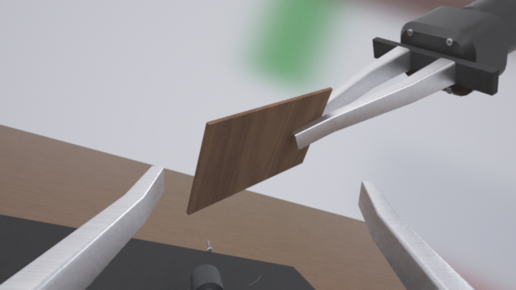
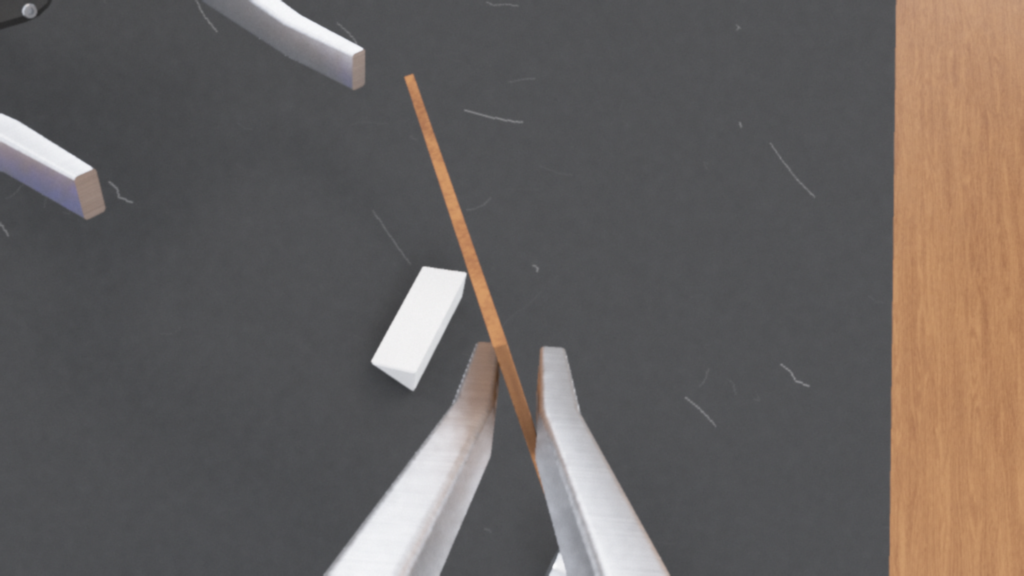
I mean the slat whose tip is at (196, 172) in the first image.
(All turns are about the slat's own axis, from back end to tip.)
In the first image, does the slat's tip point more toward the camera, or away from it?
toward
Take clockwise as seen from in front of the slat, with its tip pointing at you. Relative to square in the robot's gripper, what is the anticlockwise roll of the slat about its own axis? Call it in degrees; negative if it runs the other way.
-16
